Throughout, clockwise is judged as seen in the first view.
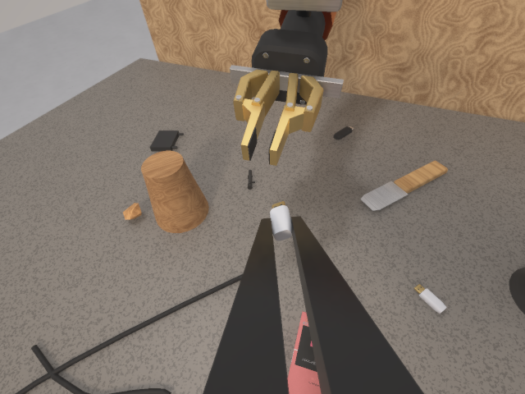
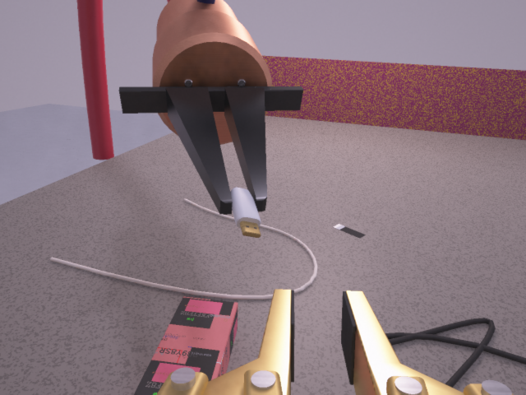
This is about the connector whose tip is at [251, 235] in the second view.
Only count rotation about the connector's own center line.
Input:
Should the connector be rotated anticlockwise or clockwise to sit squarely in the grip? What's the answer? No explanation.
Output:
Clockwise
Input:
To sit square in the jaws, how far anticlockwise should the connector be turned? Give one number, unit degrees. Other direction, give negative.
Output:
-19
